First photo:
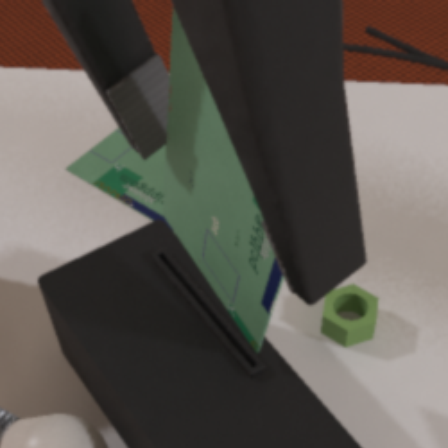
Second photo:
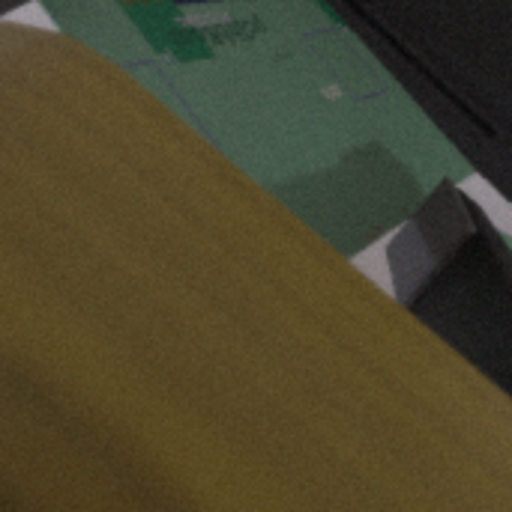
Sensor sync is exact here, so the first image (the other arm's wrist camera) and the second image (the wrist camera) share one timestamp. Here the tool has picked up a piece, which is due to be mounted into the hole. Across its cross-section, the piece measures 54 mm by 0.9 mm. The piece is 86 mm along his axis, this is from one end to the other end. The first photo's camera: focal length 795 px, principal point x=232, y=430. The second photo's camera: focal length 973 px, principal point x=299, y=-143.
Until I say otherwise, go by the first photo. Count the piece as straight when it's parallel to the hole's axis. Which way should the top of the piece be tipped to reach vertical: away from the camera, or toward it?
away
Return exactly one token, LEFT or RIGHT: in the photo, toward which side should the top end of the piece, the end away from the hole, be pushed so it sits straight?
LEFT
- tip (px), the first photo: x=209, y=281
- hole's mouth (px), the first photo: x=205, y=306
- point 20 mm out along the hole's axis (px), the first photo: x=201, y=261
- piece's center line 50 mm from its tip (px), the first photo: x=227, y=179
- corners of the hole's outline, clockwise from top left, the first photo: x=158, y=255, x=163, y=252, x=257, y=363, x=251, y=366
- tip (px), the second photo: x=385, y=71
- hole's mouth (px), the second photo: x=399, y=48
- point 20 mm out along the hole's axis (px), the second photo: x=380, y=75
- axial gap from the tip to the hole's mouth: 9.0 mm
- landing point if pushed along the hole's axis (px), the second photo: x=394, y=59
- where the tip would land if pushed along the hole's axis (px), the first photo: x=211, y=301
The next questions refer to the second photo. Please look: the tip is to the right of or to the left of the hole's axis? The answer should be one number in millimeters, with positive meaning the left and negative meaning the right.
+1.1
